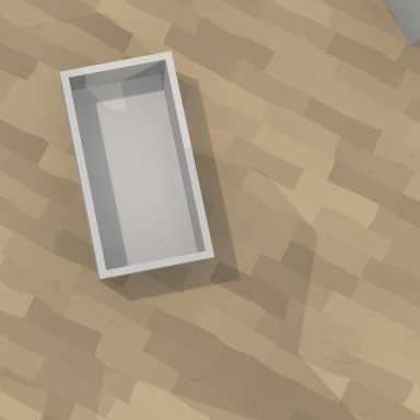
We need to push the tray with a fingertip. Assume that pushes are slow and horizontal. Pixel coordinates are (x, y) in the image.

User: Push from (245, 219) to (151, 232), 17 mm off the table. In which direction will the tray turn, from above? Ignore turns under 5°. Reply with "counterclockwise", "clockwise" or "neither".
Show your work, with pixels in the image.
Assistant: In the image, it goes mostly left.
The center of mass is at (133, 169).
The push's line passes below the center of mass.
Pushing left, below the center of mass, turns it clockwise.
Answer: clockwise
